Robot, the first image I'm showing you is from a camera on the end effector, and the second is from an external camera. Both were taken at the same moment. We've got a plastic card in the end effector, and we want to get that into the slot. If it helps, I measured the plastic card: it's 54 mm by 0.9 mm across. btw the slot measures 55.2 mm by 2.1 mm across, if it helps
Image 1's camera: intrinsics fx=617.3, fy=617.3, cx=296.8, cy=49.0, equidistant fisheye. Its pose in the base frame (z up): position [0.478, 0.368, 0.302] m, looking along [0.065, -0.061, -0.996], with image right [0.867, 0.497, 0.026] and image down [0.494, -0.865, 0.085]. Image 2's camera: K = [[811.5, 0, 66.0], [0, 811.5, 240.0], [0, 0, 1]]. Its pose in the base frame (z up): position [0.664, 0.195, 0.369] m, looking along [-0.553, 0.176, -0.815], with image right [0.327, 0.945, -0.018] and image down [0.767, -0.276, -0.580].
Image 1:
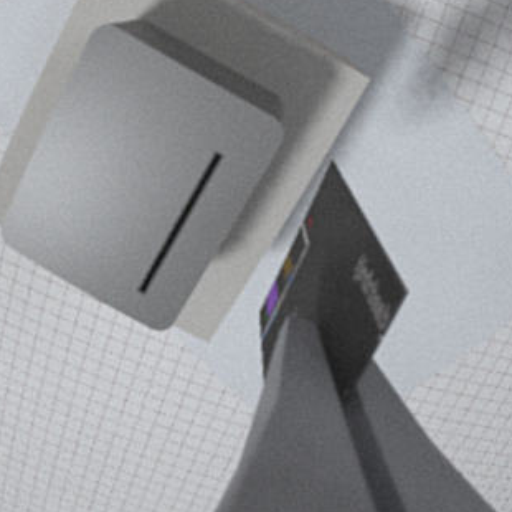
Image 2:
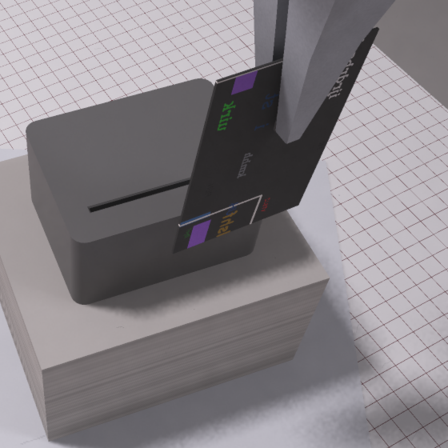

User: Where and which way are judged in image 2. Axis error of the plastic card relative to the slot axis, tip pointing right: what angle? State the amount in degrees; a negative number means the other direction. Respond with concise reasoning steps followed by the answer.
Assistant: Tip at x=236, y=228
50 mm back along its center line: x=269, y=138
If it were straight, that would be at x=260, y=134
The difference has a component of 9.0 px right
At about 3.24 px/mm, that's 9.0 / 3.24 = 2.8 mm
Its tail end leans asin(2.8 / 50) = 3° that way, so its tip points left
Answer: -3
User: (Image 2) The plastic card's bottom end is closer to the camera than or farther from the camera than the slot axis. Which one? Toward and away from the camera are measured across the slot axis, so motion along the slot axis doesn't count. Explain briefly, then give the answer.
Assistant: Image 2: tip at x=236, y=228, slot at x=156, y=190
Image 1: tip at x=295, y=239, slot at x=178, y=227
Let g be the gap along the axis, d the offset away from image 2's camera, and s the offset to the right in image 2
s ≈ 32.0 mm
In image 2 it looks -10.7 mm out along the axis: 0.63 g + 0.77 d - 0.06 s = -10.7
In image 1 it looks -10.3 mm out along the axis: 0.4 g - 0.56 d - 0.73 s = -10.3
Solving: g = 7.8 mm, d = -17.8 mm
Answer: Closer
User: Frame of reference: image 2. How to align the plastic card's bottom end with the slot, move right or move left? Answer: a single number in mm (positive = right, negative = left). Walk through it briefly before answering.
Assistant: Tip at x=236, y=228, slot at x=156, y=190
Gap along the axis ≈ 7.8 mm
Pushed straight in, it lands at x=233, y=240
Its miss has a component of 84.5 px right
Scale that way ≈ 2.64 px/mm
Offset = 84.5 / 2.64 = 32.0 mm
Answer: -32.0
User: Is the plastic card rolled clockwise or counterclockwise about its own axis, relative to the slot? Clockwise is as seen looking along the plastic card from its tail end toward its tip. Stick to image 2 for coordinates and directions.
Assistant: Counterclockwise
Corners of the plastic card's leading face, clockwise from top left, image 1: x=329, y=163, x=332, y=164, x=263, y=308, x=260, y=308
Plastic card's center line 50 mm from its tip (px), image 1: x=313, y=320
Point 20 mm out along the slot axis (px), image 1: x=167, y=252
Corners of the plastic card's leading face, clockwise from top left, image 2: x=174, y=251, x=294, y=205, x=295, y=206, x=175, y=253
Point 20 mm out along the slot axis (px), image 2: x=160, y=156
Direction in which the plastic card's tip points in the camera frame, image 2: [-0.03, 0.55, 0.83]
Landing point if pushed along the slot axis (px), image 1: x=294, y=230
